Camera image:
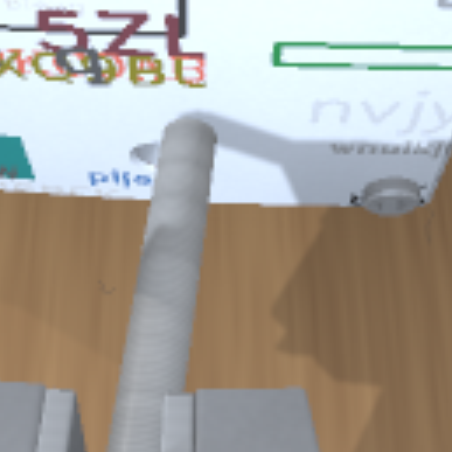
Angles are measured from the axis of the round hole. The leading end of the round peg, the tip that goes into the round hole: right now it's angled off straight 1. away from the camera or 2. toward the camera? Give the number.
1

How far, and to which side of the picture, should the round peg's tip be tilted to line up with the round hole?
4° to the left

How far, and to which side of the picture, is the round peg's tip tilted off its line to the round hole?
4° to the right

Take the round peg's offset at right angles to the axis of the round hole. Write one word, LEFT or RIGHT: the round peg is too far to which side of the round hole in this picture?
RIGHT

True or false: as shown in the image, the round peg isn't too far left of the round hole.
True

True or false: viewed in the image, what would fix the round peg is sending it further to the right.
False

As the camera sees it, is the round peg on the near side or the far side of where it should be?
the near side
